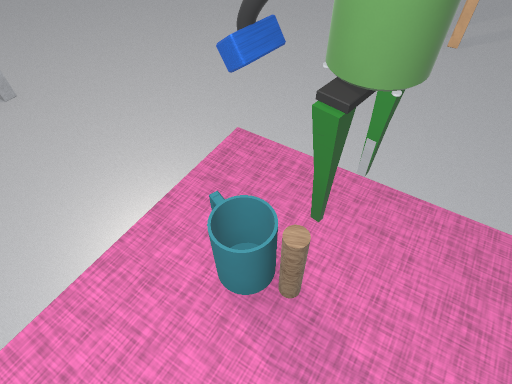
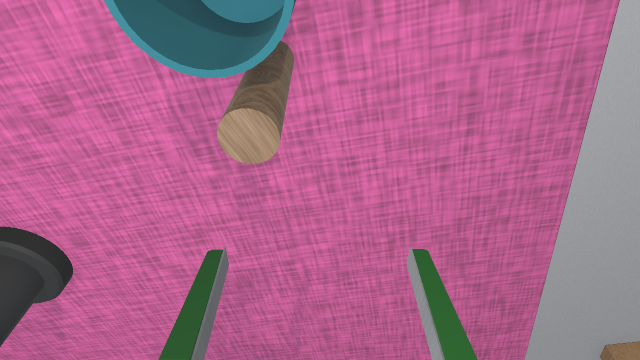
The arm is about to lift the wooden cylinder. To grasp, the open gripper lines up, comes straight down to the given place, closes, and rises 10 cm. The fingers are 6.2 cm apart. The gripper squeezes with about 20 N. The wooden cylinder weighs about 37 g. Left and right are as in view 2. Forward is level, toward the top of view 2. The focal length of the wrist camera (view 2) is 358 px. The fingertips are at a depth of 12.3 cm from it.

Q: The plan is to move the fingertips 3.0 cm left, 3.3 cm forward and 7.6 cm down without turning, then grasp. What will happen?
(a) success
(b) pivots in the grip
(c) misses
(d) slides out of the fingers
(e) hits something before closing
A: d

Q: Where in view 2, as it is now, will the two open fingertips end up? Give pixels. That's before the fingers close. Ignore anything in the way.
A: (185, 85) and (318, 85)

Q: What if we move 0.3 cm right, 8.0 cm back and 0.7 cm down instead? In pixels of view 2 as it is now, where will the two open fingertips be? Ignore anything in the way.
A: (261, 359) and (388, 359)
